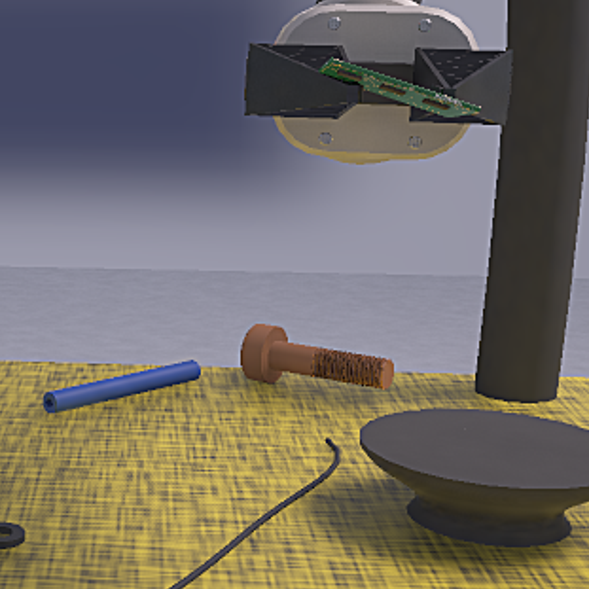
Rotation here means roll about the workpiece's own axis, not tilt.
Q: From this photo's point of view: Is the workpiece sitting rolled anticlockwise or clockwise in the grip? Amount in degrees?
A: clockwise, 17°
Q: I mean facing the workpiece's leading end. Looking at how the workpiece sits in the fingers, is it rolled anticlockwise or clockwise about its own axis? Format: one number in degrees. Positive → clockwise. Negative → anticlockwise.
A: 17
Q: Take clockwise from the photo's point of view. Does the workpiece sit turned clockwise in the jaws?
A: yes
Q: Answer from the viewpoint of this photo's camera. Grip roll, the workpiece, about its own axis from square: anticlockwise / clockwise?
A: clockwise
